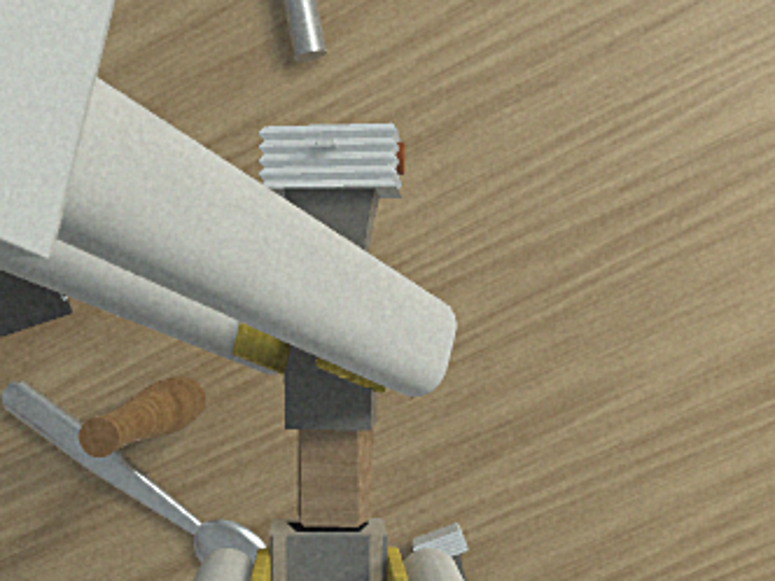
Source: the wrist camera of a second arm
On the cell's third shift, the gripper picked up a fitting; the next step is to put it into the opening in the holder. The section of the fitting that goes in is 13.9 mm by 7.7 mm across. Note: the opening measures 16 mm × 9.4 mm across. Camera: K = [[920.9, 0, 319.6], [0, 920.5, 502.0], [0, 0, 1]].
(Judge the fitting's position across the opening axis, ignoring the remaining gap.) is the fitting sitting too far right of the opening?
yes
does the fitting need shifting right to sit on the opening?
no
